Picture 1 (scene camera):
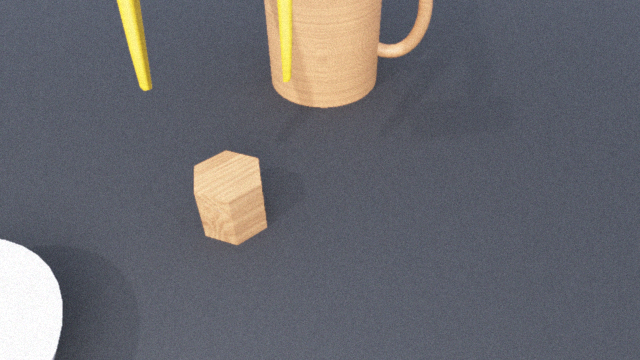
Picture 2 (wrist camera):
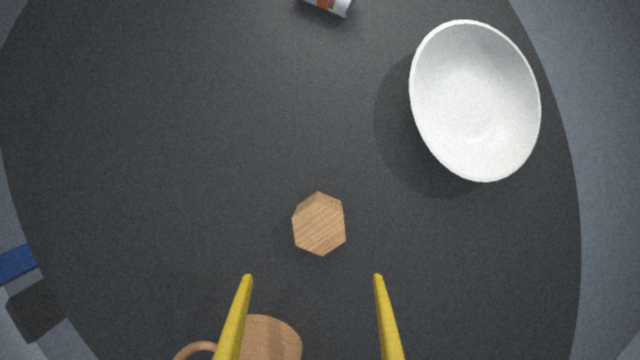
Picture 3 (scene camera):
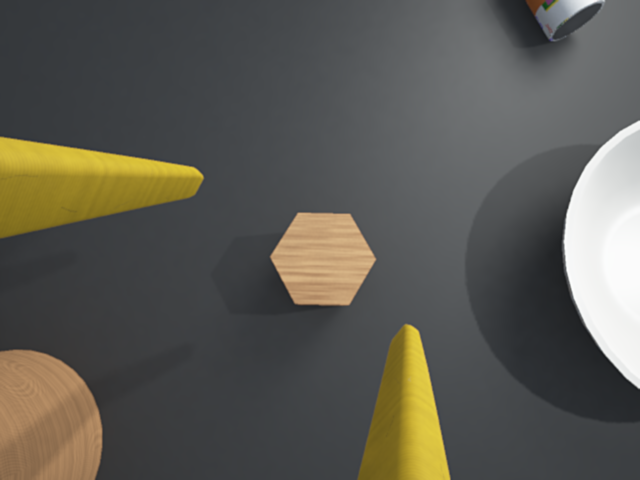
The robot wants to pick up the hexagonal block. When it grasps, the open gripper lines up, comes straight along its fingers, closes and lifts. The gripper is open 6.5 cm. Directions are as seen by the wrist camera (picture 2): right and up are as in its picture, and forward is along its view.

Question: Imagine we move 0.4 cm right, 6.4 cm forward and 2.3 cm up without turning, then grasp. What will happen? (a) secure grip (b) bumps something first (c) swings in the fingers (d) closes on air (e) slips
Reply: a

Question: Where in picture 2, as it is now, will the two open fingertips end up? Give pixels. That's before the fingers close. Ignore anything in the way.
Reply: (277, 218) and (362, 217)

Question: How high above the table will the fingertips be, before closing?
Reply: 2.1 cm

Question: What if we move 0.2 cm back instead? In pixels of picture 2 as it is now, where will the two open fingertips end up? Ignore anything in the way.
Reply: (251, 278) and (373, 278)

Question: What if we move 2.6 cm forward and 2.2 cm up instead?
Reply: (261, 229) and (366, 227)

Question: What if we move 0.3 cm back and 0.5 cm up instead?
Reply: (251, 271) and (375, 270)

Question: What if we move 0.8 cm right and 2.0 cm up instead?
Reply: (265, 242) and (390, 240)

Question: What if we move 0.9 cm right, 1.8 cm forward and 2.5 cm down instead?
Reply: (276, 303) and (379, 302)

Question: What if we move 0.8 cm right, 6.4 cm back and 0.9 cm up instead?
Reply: (225, 323) and (440, 319)

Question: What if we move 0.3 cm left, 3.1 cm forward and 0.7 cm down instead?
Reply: (260, 270) and (358, 270)

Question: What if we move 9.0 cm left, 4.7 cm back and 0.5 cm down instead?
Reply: (77, 290) and (167, 319)
